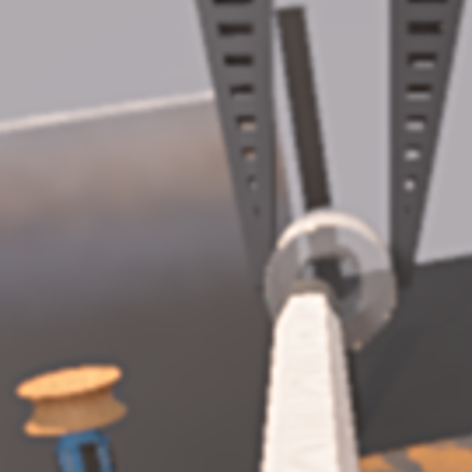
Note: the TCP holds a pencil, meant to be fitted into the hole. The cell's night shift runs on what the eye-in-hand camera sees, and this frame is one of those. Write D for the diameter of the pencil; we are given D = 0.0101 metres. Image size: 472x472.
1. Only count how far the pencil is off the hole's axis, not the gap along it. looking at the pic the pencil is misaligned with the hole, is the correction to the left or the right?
to the right
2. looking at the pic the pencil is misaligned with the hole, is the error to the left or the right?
to the left
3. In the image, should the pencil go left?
No
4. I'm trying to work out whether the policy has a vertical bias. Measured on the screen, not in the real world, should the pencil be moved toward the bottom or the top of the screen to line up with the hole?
Top
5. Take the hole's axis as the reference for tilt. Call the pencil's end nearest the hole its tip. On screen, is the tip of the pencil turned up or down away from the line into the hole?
up
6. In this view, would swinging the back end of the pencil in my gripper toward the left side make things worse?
No
